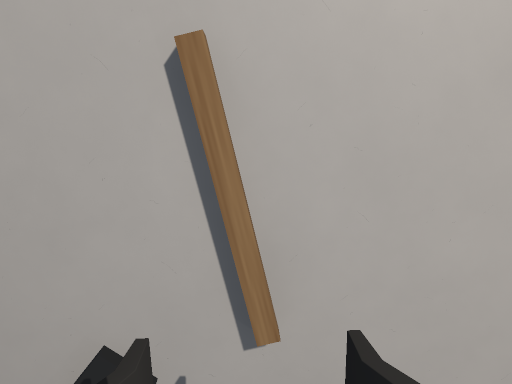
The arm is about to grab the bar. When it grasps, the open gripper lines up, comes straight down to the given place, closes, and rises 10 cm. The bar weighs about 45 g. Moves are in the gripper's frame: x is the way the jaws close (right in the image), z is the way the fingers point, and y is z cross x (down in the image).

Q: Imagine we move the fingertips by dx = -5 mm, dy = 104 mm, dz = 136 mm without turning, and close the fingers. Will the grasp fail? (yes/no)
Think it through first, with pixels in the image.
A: Open fingertips: [200, 360] and [286, 356]
Their height above the table: 12 mm
Way in: clear.
Between the pads: nothing. They close 4 mm to the side of it.
Answer: yes
